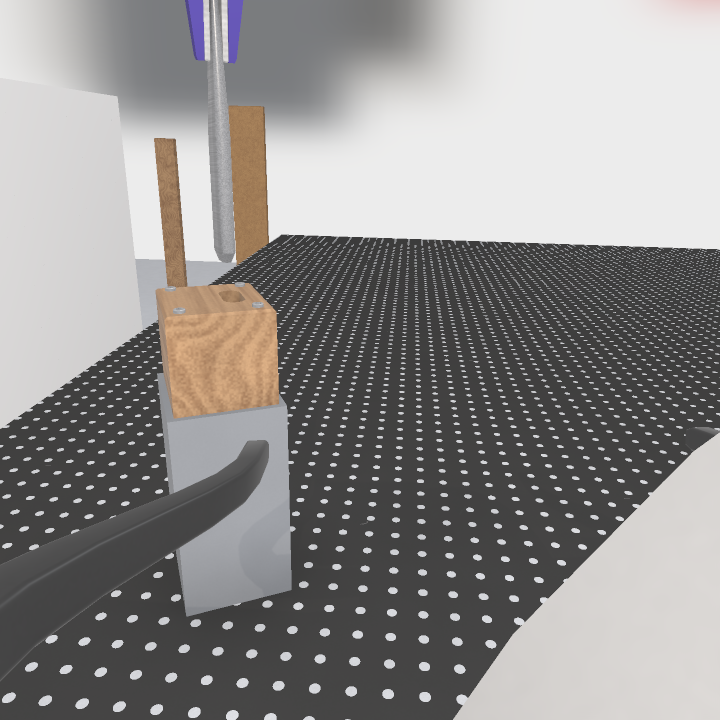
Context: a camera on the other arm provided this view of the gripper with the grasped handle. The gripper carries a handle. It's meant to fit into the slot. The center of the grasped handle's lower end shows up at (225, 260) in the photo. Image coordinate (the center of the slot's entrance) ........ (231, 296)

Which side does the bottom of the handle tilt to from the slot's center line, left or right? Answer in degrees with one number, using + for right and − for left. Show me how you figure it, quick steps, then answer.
Bottom at (225, 260)
50 mm back along its center line: (218, 126)
If it were straight, that would be at (217, 125)
The difference has a component of 1.2 px right
At about 2.78 px/mm, that's 1.2 / 2.78 = 0.4 mm
Its tail end leans asin(0.4 / 50) = 0° that way
So: 0
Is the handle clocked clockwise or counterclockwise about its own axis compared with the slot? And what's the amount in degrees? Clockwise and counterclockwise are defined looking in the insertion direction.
4° counterclockwise
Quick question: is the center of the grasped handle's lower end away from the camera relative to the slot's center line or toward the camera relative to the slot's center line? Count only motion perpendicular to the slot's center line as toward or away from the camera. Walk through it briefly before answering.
Bottom at (225, 260), slot at (231, 296)
Gap along the axis ≈ 11.8 mm
Pushed straight in, it lands at (226, 290)
Its miss has a component of 6.3 px away from the camera
Scale that way ≈ 0.6 px/mm
Offset = 6.3 / 0.6 = 10.5 mm
So: Away
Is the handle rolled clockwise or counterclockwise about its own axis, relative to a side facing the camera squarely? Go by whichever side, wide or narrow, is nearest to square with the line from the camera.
Counterclockwise
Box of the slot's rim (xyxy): [218, 290, 245, 302]
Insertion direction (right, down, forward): [-0.02, 0.94, 0.34]
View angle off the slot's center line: 76°
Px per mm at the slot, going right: 2.6
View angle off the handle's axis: 81°
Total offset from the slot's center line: 10.6 mm
